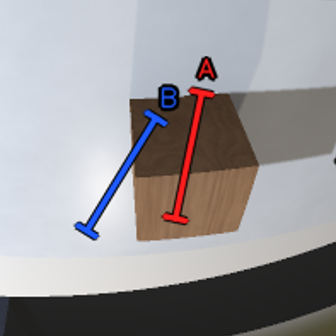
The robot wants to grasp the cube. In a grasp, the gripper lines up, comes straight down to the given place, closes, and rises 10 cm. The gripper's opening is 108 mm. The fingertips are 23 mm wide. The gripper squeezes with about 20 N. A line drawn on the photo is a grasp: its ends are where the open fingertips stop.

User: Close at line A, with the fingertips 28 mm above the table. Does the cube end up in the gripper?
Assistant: Yes.
